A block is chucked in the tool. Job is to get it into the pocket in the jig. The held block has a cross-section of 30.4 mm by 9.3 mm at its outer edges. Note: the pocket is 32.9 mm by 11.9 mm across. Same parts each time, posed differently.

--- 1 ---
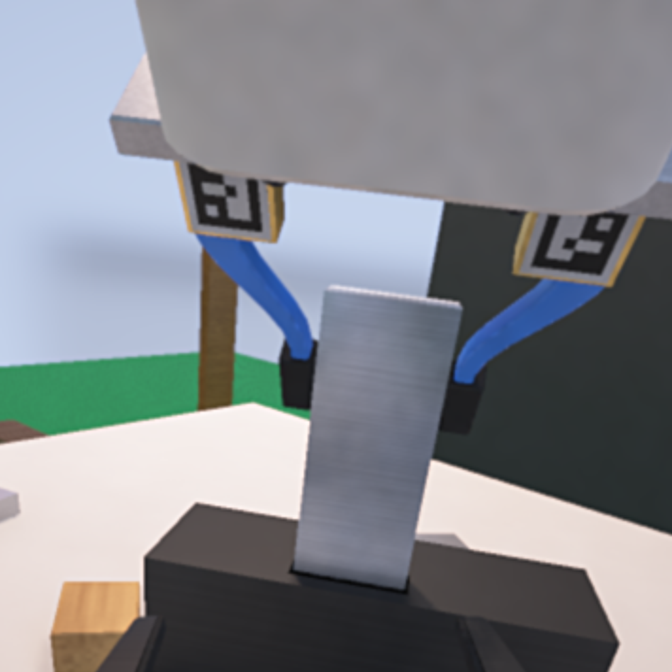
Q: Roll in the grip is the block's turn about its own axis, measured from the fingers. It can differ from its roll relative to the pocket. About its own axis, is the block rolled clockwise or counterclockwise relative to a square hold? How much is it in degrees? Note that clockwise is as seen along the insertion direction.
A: 0°
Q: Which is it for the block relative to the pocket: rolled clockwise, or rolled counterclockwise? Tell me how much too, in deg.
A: 0°
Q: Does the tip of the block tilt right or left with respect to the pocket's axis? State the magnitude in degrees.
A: 0°
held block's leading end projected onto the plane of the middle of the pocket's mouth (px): (349, 574)
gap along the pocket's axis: 0.2 mm

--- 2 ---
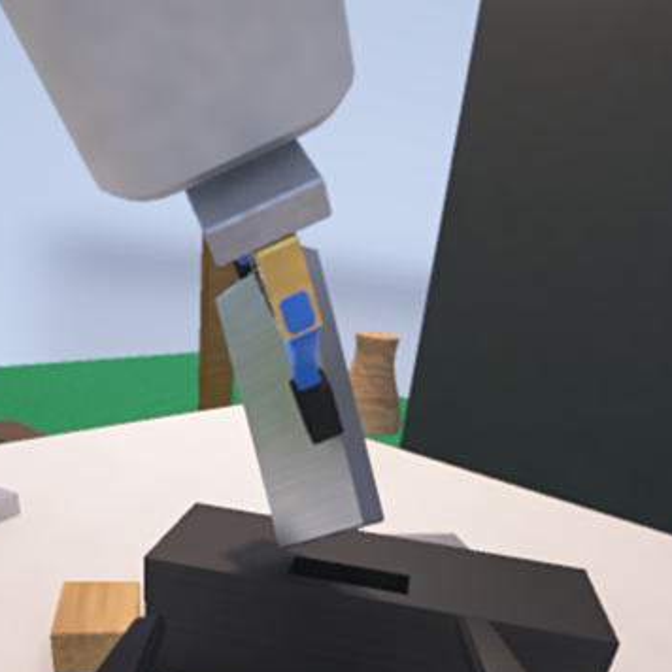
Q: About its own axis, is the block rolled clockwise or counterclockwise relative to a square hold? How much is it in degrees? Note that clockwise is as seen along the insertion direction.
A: counterclockwise, 35°
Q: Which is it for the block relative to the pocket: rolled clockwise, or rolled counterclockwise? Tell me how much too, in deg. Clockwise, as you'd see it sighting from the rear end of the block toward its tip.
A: clockwise, 31°
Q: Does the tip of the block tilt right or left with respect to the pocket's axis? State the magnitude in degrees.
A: right, 23°
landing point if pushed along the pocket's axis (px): (325, 573)
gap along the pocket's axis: 11.1 mm

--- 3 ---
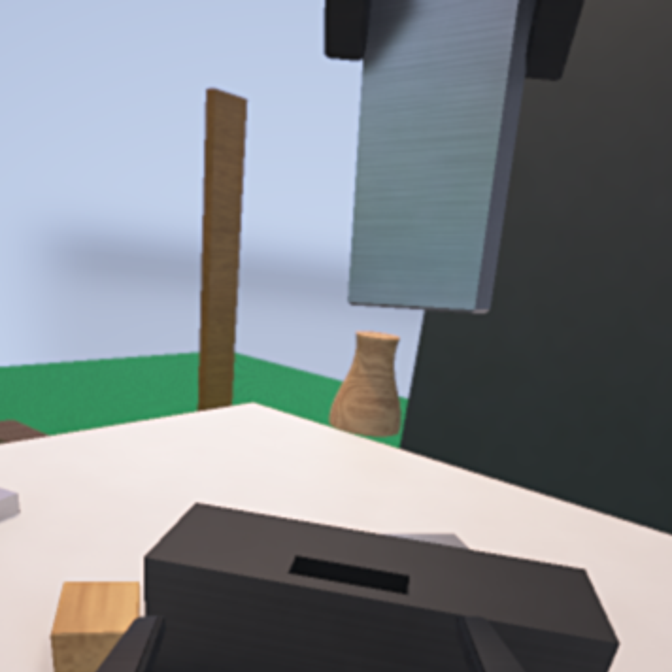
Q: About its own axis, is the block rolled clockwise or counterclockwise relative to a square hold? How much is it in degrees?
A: clockwise, 24°
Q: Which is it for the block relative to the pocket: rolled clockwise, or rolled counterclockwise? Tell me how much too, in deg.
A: clockwise, 24°
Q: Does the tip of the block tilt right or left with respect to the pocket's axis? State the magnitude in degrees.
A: right, 4°
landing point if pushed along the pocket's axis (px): (369, 578)
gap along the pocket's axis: 68.8 mm

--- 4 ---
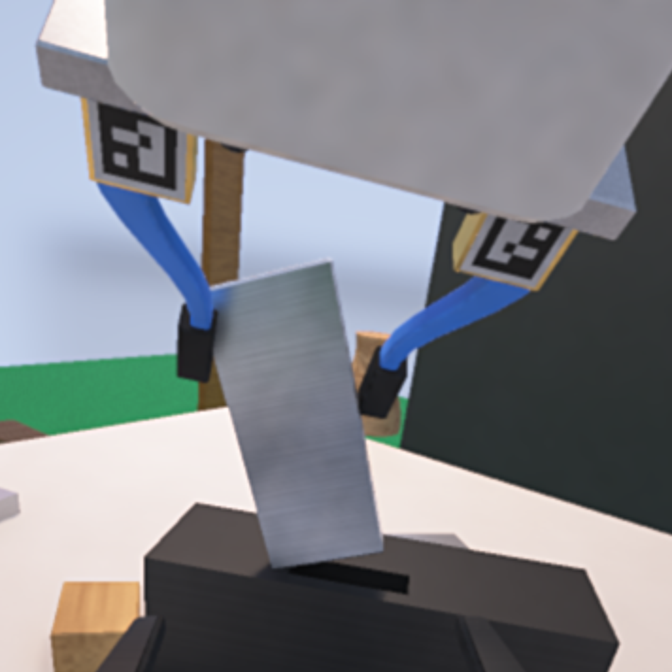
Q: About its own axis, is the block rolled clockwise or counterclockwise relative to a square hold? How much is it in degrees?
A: clockwise, 10°
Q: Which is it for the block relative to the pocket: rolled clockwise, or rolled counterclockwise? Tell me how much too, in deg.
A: counterclockwise, 4°
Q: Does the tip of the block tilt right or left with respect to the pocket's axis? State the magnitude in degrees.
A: right, 19°
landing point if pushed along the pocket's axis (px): (326, 570)
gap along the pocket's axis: 4.9 mm

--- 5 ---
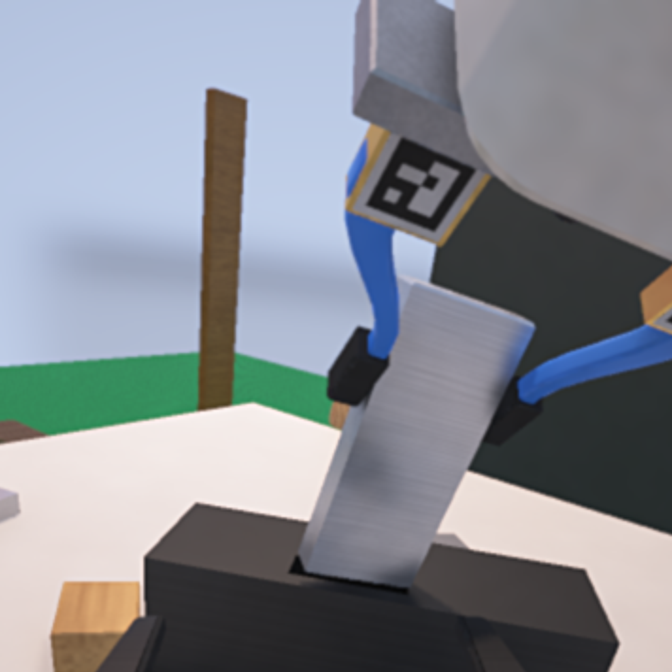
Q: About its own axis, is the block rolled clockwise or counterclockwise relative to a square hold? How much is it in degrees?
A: counterclockwise, 2°
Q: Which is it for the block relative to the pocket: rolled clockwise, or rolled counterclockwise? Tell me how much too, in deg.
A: counterclockwise, 23°
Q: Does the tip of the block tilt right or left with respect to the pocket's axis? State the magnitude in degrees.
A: left, 12°
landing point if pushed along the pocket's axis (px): (352, 582)
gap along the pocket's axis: 3.2 mm

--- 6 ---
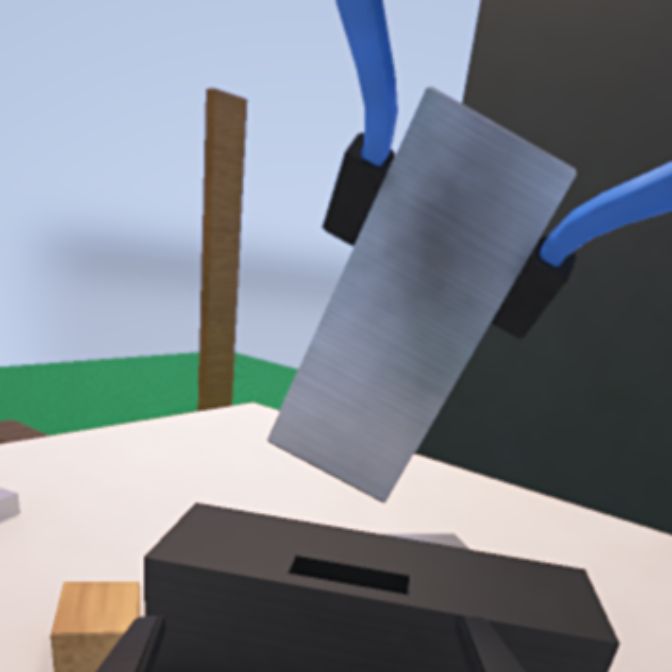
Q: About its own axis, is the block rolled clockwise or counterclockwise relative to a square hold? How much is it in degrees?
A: 0°
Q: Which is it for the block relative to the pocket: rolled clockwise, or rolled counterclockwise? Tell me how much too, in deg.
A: 0°
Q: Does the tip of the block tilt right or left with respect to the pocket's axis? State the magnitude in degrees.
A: left, 19°
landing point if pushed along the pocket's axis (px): (311, 594)
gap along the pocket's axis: 33.9 mm

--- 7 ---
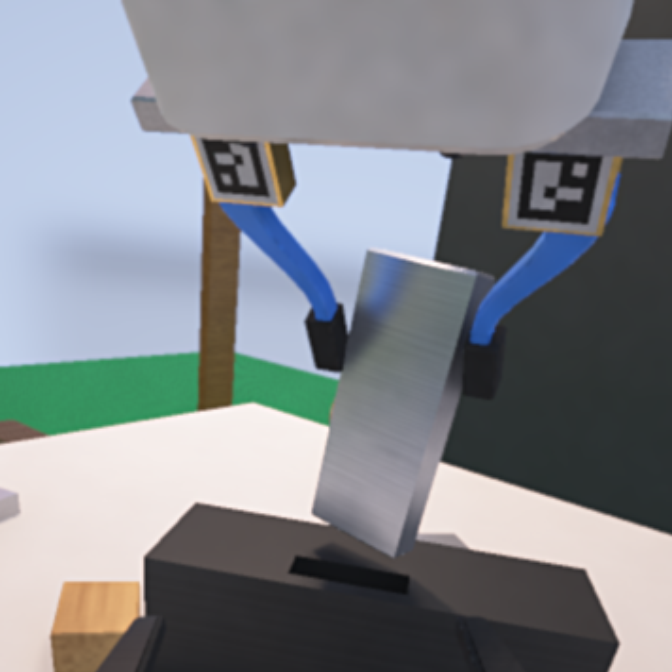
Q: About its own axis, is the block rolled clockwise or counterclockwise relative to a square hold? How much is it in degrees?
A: clockwise, 17°
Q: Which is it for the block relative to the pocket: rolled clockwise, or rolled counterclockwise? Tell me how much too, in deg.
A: clockwise, 32°
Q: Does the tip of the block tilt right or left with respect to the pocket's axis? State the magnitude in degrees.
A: left, 5°
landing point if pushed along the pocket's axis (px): (356, 557)
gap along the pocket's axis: 7.8 mm
